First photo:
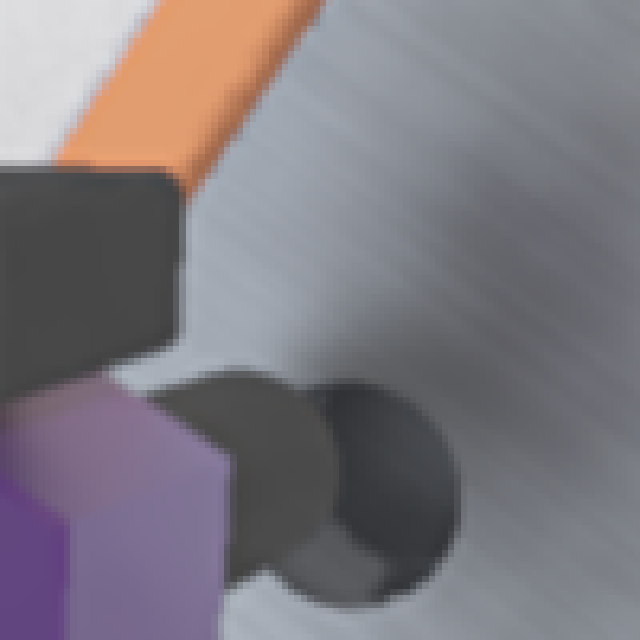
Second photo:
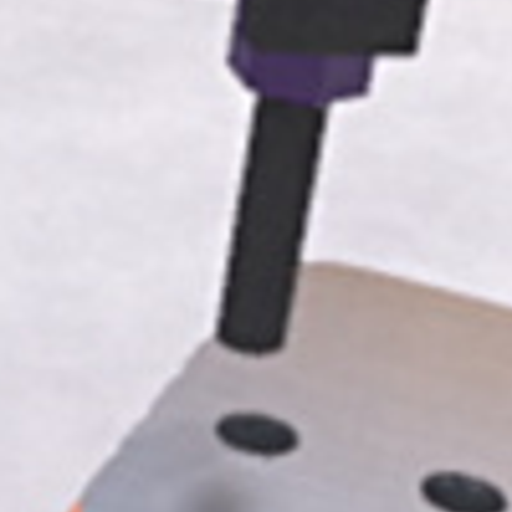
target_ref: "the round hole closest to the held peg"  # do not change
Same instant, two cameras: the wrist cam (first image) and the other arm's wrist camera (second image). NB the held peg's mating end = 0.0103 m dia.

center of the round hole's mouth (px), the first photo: (348,495)
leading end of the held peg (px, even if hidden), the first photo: (243,467)
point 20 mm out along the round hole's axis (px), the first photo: (261,548)
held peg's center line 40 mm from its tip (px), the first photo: (11,566)
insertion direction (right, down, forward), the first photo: [0.27, -0.02, 0.96]
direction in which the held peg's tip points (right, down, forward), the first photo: [0.27, 0.01, 0.96]
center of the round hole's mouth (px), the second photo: (257,434)
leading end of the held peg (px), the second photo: (248,342)
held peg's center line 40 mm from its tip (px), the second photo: (298,68)
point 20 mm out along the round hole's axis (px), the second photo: (280,311)
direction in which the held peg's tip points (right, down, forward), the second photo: [-0.12, 0.87, 0.48]
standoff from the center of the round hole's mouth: 13.4 mm
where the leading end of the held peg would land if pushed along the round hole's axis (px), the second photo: (234,423)
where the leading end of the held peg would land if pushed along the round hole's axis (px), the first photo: (303,437)

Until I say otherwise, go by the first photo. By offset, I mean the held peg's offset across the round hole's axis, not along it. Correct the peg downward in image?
Yes

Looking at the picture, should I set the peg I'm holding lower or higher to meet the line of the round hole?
lower

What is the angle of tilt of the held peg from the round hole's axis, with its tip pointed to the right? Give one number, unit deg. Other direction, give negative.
-1

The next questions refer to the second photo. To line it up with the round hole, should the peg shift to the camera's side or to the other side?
the camera's side
